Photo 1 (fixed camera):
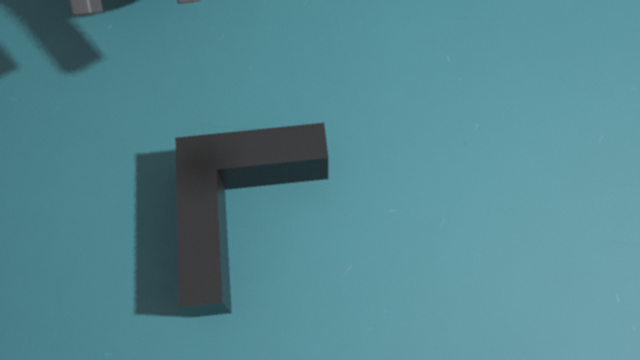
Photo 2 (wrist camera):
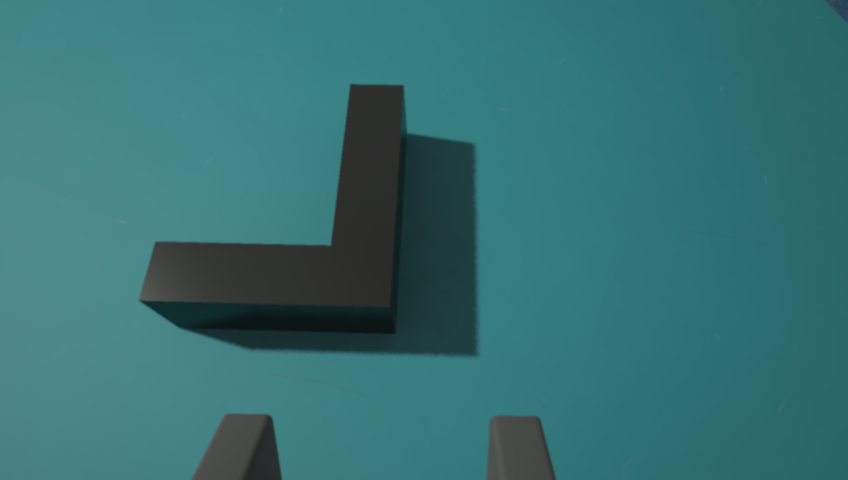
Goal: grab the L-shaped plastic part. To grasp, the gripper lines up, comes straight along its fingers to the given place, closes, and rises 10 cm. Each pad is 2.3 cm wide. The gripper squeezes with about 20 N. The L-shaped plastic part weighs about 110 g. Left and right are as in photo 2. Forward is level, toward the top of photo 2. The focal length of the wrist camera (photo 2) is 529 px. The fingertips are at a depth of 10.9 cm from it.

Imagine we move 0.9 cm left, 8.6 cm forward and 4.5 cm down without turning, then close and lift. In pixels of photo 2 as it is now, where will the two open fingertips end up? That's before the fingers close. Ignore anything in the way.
[315, 202] and [436, 202]

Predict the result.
The fingers miss it, and close on air.

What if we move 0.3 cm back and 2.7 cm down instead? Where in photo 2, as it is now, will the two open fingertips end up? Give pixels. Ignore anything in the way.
[305, 475] and [477, 476]
